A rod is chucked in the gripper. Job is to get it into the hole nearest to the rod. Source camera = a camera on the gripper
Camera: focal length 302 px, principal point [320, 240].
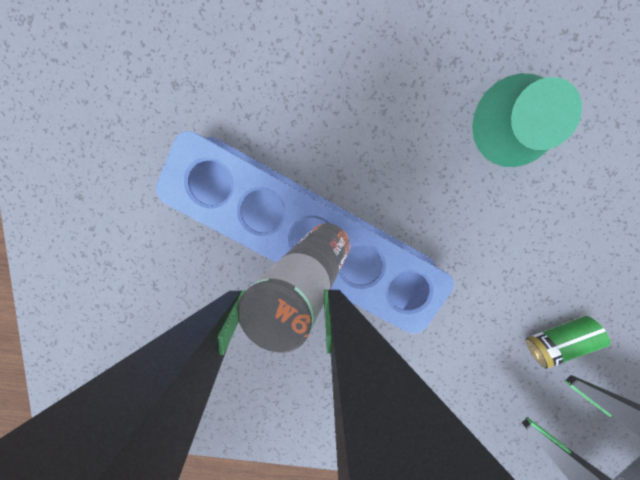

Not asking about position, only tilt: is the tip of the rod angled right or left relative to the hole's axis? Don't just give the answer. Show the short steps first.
Tip at [328, 243]
50 mm back along its center line: [308, 271]
If it were straight, that would be at [328, 267]
The difference has a component of 20.0 px left
At about 1.92 px/mm, that's 20.0 / 1.92 = 10.4 mm
Its back end leans asin(10.4 / 50) = 12° that way, so its tip points right
Final answer: right

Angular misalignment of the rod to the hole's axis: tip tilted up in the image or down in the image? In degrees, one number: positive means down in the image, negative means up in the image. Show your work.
Tip at [328, 243]
50 mm back along its center line: [308, 271]
If it were straight, that would be at [328, 267]
The difference has a component of 4.8 px down in the image
At about 1.83 px/mm, that's 4.8 / 1.83 = 2.6 mm
Its back end leans asin(2.6 / 50) = 3° that way, so its tip points up in the image
Final answer: -3

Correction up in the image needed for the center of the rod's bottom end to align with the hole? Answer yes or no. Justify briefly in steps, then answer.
Tip at [328, 243], hole at [312, 239]
Gap along the axis ≈ 4.0 mm
Pushed straight in, it lands at [328, 242]
Its miss has a component of 2.5 px down in the image
Scale that way ≈ 1.41 px/mm
Offset = 2.5 / 1.41 = 1.8 mm
Final answer: yes

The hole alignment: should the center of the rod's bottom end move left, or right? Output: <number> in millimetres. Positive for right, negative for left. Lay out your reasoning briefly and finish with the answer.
Tip at [328, 243], hole at [312, 239]
Gap along the axis ≈ 4.0 mm
Pushed straight in, it lands at [328, 242]
Its miss has a component of 16.4 px right
Scale that way ≈ 1.45 px/mm
Offset = 16.4 / 1.45 = 11.3 mm
Final answer: -11.3
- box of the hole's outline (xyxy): [290, 218, 333, 260]
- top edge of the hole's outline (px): [312, 218]
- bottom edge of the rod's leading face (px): [328, 262]
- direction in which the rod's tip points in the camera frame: [0.24, -0.27, 0.93]
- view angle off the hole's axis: 14°
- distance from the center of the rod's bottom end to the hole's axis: 11.4 mm
